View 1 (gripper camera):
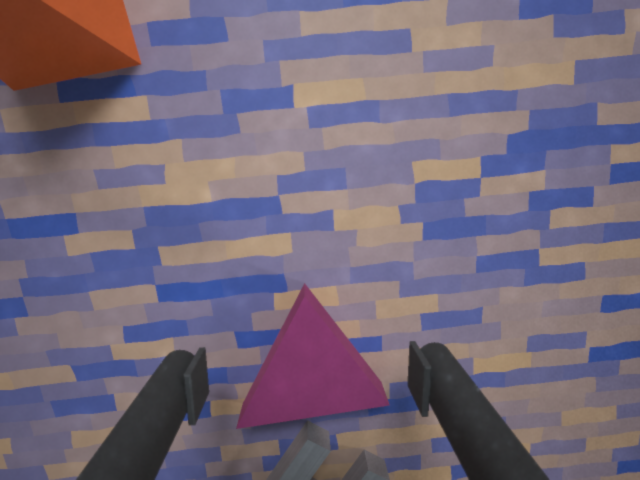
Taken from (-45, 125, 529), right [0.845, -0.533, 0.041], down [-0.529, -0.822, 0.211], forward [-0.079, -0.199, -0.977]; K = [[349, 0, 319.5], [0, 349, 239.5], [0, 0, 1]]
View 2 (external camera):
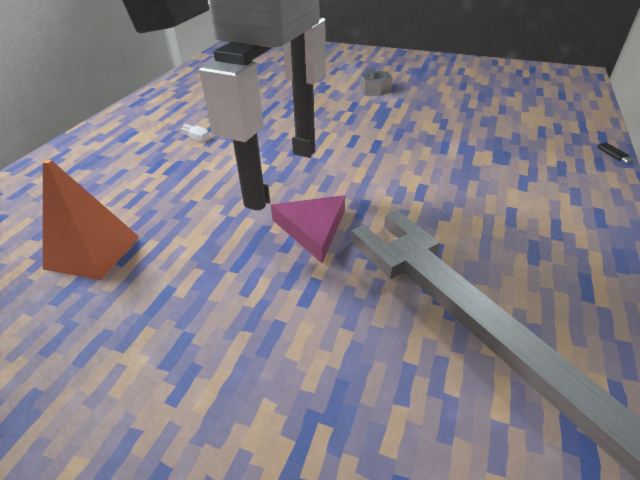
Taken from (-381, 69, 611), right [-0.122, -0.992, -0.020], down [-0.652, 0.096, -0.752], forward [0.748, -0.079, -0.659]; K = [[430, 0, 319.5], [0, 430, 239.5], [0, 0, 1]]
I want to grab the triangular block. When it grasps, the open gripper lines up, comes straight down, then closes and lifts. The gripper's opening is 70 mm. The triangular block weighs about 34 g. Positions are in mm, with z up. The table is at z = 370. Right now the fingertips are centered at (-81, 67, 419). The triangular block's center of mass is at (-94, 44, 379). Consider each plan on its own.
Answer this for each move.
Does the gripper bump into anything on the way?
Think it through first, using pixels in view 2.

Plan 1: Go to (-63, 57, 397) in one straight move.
Path of the gripper's tip: (282, 176) to (294, 185)
Height above the table: 49 mm to 27 mm
Nothing is in the way.
Answer: No.

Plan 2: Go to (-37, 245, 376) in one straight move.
Path of the gripper's tip: (282, 176) to (91, 206)
Height above the table: 49 mm to 6 mm
After 115 mm, a finger hits the pyramid at (114, 221).
Answer: Yes.

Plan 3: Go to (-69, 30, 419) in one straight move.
Path of the gripper's tip: (282, 176) to (325, 165)
Height above the table: 49 mm to 49 mm
Nothing is in the way.
Answer: No.

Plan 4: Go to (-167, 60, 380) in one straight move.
Path of the gripper's tip: (282, 176) to (302, 285)
Height above the table: 49 mm to 10 mm
After 76 mm, a finger hits the triangular block at (327, 225).
Answer: Yes.

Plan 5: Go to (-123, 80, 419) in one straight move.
Path of the gripper's tip: (282, 176) to (268, 208)
Height above the table: 49 mm to 49 mm
Nothing is in the way.
Answer: No.
